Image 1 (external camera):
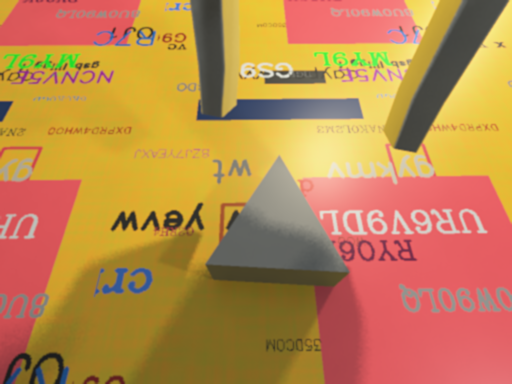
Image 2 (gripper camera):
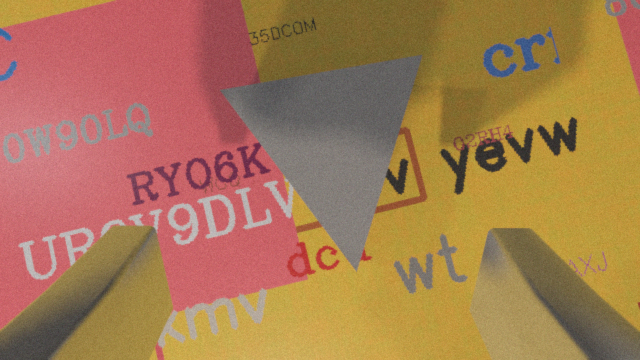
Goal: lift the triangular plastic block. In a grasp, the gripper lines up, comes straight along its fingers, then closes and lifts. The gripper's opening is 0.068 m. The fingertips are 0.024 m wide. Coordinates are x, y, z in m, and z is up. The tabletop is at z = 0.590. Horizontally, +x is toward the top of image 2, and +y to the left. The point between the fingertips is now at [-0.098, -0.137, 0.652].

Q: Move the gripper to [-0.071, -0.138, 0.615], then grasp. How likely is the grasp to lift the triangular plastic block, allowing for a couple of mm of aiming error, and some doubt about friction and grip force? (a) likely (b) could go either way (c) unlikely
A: b

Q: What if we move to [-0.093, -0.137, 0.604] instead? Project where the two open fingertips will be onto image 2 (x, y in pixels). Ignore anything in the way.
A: [221, 230] and [422, 232]

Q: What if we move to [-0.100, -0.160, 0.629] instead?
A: [281, 266] and [530, 268]

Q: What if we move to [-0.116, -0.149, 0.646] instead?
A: [226, 347] and [523, 350]

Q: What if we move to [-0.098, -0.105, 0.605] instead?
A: [123, 246] and [325, 248]

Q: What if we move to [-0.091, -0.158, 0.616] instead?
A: [278, 229] and [498, 231]
